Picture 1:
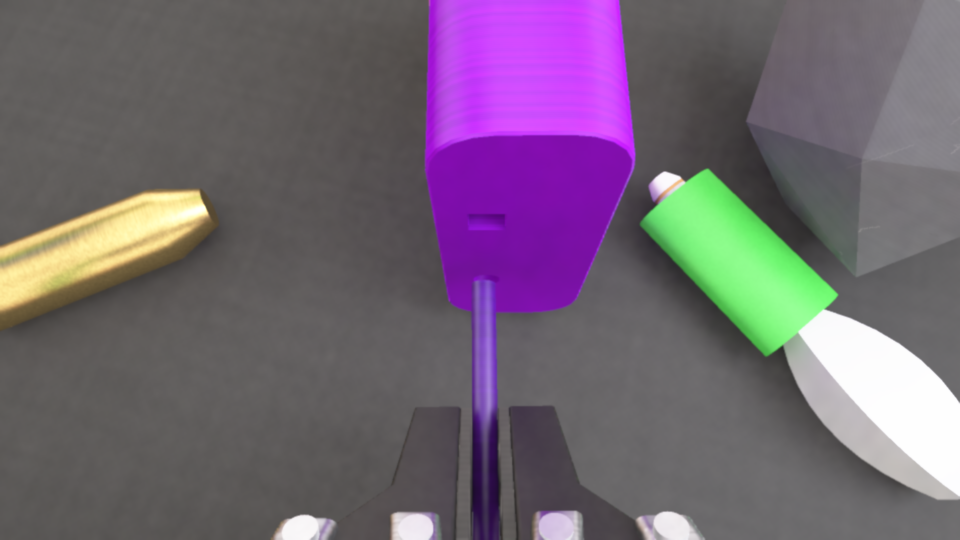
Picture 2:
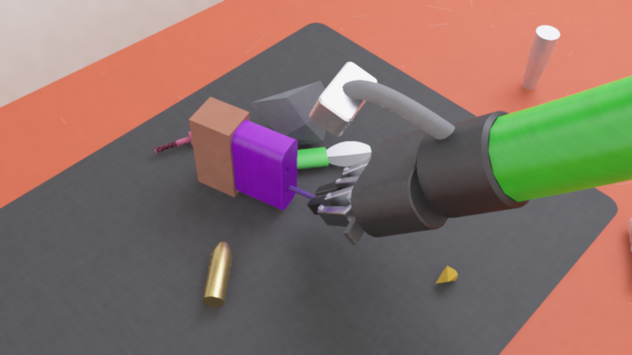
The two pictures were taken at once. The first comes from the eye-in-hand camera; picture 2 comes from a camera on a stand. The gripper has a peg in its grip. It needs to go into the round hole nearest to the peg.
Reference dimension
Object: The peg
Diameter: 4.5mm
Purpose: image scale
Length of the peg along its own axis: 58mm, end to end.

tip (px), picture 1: (483, 284)
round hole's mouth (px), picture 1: (486, 279)
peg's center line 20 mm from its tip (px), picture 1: (484, 390)
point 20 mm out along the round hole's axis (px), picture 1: (487, 377)
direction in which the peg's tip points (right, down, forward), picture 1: [-0.01, -0.94, 0.35]
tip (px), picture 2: (290, 187)
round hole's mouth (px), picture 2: (286, 191)
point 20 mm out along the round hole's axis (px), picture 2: (306, 199)
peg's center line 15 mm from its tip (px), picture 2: (304, 193)
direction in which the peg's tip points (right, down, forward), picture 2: [-0.89, -0.37, 0.27]
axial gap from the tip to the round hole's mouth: 4 mm
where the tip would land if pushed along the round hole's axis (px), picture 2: (286, 185)
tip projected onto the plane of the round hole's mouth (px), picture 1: (483, 264)
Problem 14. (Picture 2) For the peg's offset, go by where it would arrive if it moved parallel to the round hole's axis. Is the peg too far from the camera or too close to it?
Too close to the camera, by 7 mm.
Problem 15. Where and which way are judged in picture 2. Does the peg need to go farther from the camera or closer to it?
Farther from the camera, by 7 mm.
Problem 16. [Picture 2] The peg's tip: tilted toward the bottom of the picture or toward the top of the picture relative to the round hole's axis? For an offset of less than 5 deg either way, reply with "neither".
neither
